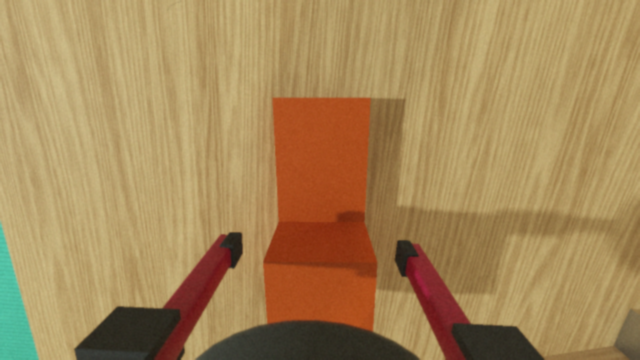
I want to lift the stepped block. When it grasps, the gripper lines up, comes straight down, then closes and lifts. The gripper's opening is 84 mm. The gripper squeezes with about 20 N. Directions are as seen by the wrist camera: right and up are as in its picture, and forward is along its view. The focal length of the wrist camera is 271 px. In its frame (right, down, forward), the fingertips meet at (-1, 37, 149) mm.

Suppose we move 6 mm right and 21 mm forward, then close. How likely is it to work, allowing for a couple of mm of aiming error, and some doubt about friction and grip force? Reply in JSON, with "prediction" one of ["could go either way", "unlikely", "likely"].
{"prediction": "likely"}

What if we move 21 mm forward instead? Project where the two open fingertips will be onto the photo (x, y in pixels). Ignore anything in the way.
(252, 235) and (386, 241)

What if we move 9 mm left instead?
(227, 243) and (379, 250)

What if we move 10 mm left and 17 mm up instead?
(225, 211) and (378, 218)

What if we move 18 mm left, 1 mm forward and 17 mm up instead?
(211, 211) and (362, 218)
